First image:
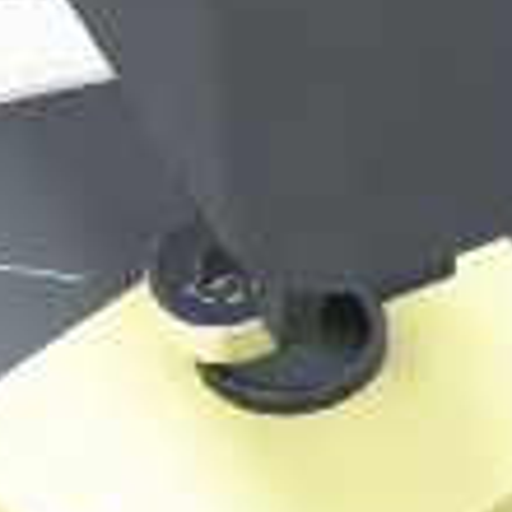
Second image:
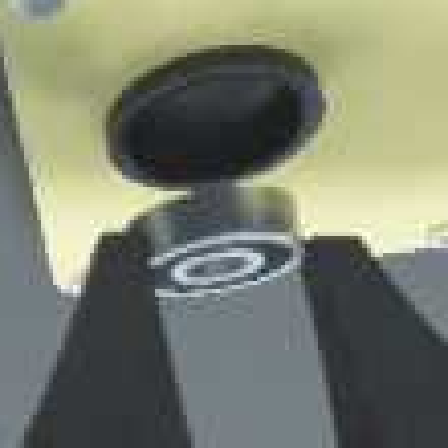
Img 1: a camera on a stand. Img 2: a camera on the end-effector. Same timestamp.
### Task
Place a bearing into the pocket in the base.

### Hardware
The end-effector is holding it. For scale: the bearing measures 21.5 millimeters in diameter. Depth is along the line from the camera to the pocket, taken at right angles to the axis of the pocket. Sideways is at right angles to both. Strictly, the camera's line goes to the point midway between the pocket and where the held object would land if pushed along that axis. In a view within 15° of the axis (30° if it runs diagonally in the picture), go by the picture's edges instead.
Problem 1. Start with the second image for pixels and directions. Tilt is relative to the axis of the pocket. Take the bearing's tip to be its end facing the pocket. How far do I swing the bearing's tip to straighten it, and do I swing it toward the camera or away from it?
8.6°, away from the camera

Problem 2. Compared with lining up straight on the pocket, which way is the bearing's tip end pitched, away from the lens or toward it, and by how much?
Toward the lens, 8.6°

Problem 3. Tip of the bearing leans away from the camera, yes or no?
No

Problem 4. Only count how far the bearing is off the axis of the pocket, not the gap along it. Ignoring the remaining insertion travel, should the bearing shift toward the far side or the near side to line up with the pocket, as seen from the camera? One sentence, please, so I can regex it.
It should shift toward the near side.

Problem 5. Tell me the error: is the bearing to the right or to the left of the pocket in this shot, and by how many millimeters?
To the left, 3.0 millimeters

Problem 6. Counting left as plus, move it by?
-3.0 mm

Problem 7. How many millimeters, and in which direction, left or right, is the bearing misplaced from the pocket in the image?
3.0 mm, left
